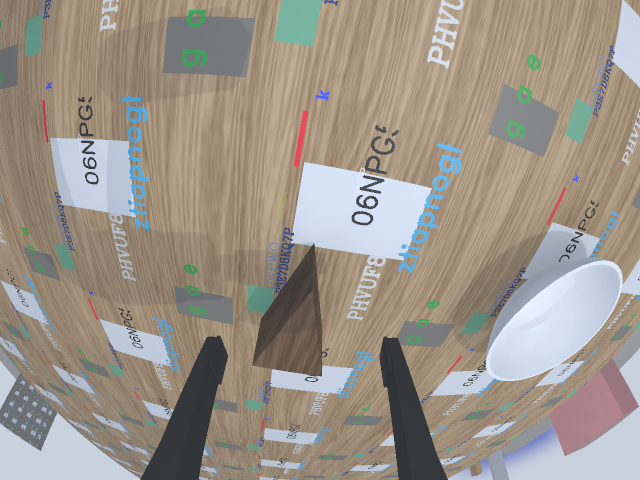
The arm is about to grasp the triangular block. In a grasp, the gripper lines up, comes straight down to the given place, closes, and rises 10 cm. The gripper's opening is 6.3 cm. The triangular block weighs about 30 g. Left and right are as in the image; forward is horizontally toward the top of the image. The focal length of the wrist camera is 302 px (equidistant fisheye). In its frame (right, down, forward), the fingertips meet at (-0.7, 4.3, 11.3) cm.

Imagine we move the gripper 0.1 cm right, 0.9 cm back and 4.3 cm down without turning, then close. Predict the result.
It's held firmly, and lifts cleanly.

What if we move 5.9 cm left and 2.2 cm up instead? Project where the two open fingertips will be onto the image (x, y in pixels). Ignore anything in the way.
(91, 367) and (221, 391)

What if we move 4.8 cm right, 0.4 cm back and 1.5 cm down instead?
(342, 327) and (474, 319)

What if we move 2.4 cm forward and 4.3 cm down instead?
(237, 240) and (374, 238)

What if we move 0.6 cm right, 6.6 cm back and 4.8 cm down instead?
(271, 349) and (366, 348)

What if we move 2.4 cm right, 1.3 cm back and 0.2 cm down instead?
(284, 364) and (427, 358)

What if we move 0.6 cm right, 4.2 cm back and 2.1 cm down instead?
(259, 361) and (375, 361)

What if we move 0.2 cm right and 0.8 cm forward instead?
(225, 333) and (389, 333)
